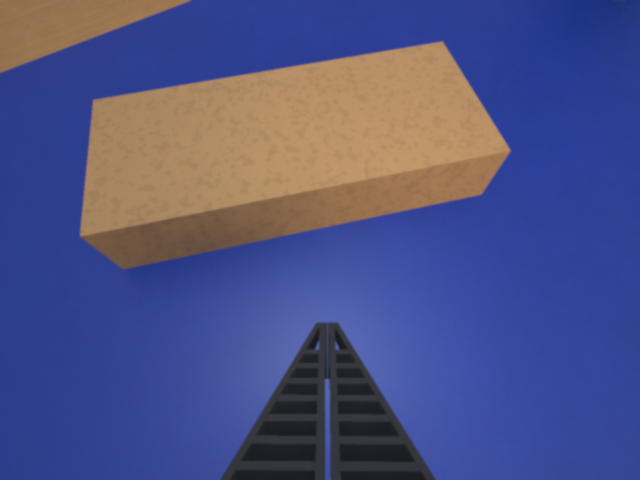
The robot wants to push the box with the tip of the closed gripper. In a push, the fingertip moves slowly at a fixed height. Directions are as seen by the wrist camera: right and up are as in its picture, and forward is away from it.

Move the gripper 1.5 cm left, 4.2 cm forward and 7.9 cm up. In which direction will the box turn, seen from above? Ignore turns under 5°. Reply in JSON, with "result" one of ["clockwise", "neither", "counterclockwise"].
{"result": "neither"}

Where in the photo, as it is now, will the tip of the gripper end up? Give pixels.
(293, 143)

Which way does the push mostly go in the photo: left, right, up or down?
up

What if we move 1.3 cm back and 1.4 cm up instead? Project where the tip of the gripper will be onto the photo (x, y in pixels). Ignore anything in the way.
(327, 294)

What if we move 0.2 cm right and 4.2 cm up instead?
(332, 215)

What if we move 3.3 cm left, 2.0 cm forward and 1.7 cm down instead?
(249, 355)
